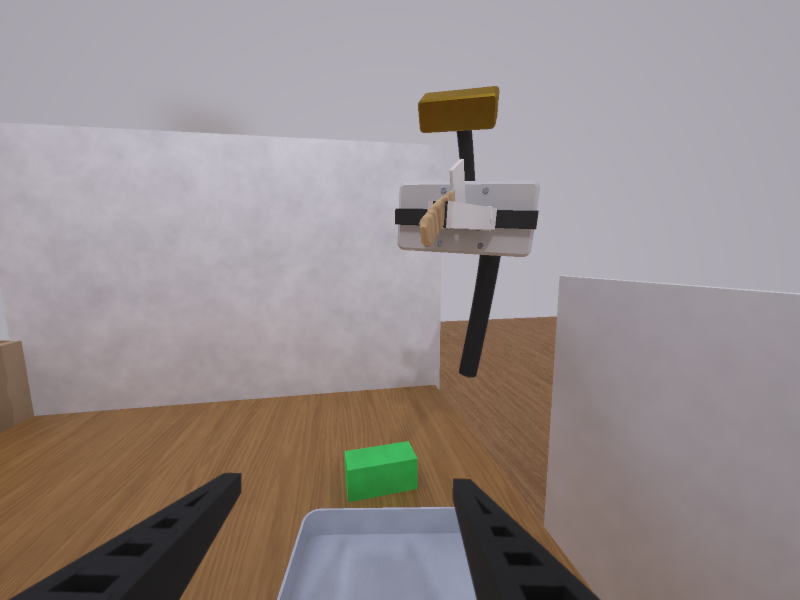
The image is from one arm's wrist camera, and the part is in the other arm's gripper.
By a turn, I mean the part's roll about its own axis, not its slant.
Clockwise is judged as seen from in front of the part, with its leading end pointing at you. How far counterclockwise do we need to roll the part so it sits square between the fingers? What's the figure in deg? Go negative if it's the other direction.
-5
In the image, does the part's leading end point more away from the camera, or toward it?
toward
